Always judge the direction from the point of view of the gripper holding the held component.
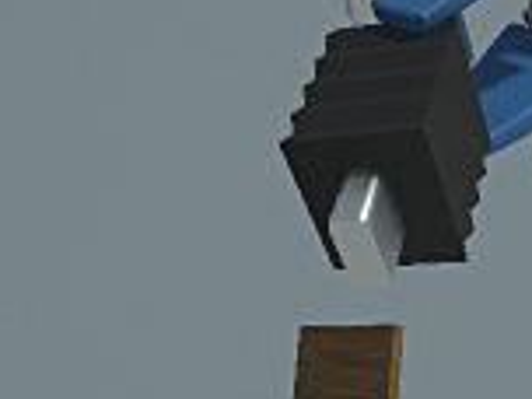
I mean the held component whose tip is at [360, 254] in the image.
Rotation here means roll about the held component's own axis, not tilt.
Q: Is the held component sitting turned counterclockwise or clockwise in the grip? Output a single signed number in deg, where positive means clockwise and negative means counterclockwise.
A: +8
